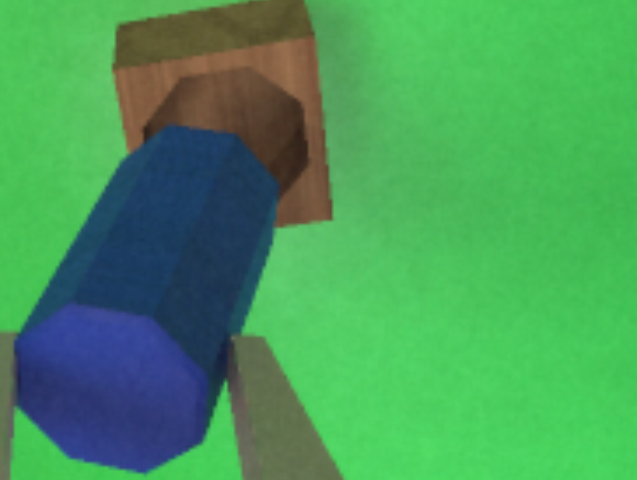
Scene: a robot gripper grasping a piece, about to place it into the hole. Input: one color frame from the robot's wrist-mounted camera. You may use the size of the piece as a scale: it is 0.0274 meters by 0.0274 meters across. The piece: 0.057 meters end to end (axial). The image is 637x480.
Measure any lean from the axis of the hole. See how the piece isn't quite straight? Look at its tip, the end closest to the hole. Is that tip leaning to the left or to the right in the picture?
Right
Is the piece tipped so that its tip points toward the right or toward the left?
Its tip points toward the right.
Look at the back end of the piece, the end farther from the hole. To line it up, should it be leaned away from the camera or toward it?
Toward it
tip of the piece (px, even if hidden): [198, 198]
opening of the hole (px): [226, 147]
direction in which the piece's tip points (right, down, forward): [0.29, -0.57, 0.77]
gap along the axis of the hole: 2.1 cm
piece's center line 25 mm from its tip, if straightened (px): [202, 268]
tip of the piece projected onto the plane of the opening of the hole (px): [196, 148]
